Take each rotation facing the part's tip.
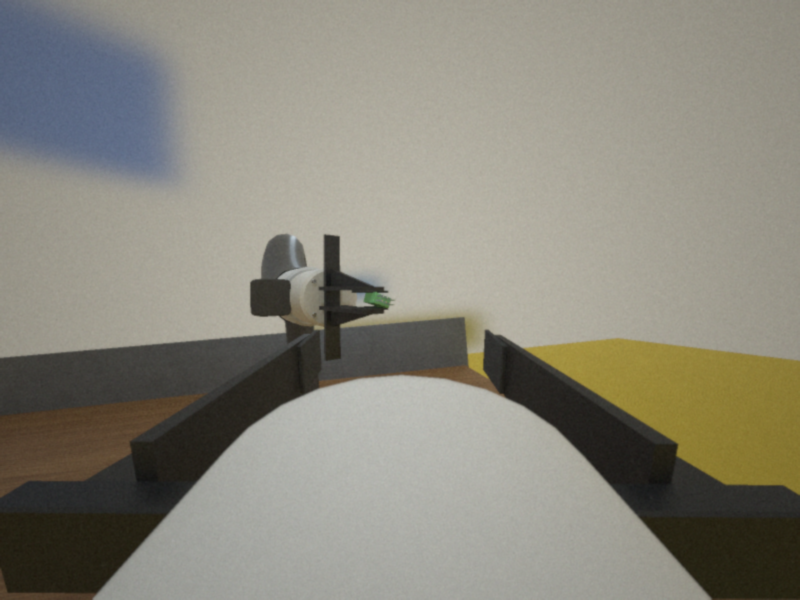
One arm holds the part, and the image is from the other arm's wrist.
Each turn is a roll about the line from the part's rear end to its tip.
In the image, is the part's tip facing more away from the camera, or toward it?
Toward
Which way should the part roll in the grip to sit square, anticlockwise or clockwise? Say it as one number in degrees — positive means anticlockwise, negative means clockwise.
+18
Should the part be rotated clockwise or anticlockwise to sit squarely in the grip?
Anticlockwise
